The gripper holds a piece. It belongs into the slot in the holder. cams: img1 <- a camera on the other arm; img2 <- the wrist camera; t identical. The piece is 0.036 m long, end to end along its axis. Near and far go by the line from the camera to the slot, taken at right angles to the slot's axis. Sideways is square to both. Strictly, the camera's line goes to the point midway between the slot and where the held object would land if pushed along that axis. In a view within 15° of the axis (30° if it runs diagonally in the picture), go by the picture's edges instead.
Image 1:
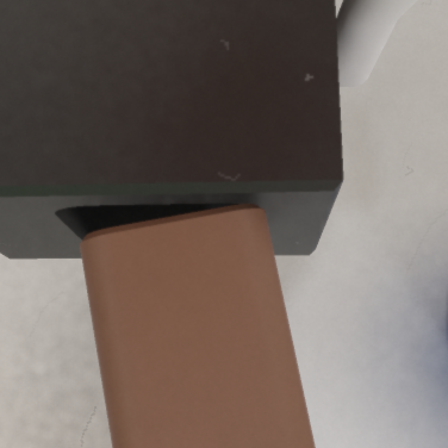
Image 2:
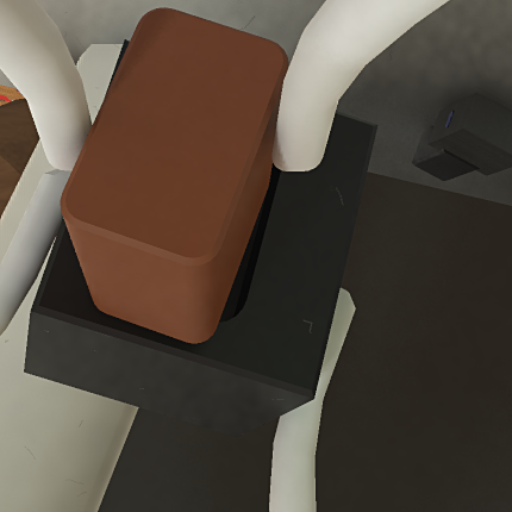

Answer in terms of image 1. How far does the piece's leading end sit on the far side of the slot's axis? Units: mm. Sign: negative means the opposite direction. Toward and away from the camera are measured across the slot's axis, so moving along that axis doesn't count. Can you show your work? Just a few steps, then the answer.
Image 1: leading end at [171, 241], slot at [168, 230]
Image 2: leading end at [182, 236], slot at [196, 206]
Let g be the gap along the axis, d the offset away from image 1's camera, and s the offset to the right in image 1
s ≈ 0.3 mm
In image 1 it looks 1.1 mm out along the axis: 0.99 g + 0.16 d = 1.1
In image 2 it looks -4.7 mm out along the axis: 0.35 g + 0.93 d - 0.12 s = -4.7
Solving: g = 2.0 mm, d = -5.8 mm
Answer: -5.8
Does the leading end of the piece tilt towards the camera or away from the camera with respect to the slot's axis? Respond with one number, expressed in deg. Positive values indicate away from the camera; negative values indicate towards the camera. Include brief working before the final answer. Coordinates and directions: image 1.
If it were straight, the piece would be seen about 81° from end-on
It's seen about 80° from end-on
Its back end leans 81 - 80 = 1° towards the camera, so its leading end points away from the camera
Answer: 1
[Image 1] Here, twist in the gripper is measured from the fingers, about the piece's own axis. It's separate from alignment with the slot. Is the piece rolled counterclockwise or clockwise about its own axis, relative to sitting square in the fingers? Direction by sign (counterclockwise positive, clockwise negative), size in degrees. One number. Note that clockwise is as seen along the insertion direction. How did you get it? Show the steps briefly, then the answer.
Across its leading end, its midline runs from [93, 255] to [248, 227]
Square in the fingers, that would run from [99, 258] to [245, 223]
So it's rolled about 20° clockwise
Answer: -20
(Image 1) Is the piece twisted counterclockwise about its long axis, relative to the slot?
no
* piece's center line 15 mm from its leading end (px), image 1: [197, 383]
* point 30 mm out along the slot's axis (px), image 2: [239, 128]
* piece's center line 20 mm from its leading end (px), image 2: [180, 183]
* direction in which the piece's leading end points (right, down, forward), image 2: [-0.02, 0.37, 0.93]
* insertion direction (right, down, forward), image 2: [-0.20, 0.32, 0.93]
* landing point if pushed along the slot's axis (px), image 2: [180, 240]
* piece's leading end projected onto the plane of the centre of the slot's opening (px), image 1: [171, 221]
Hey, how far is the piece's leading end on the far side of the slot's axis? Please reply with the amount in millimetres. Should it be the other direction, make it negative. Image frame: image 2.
-5.8
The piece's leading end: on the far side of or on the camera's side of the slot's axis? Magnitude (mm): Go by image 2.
5.8 mm to the camera's side
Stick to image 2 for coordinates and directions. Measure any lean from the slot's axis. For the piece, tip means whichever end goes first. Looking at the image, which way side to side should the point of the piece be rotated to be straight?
Left
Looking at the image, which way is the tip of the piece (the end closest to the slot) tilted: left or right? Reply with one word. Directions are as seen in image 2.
right
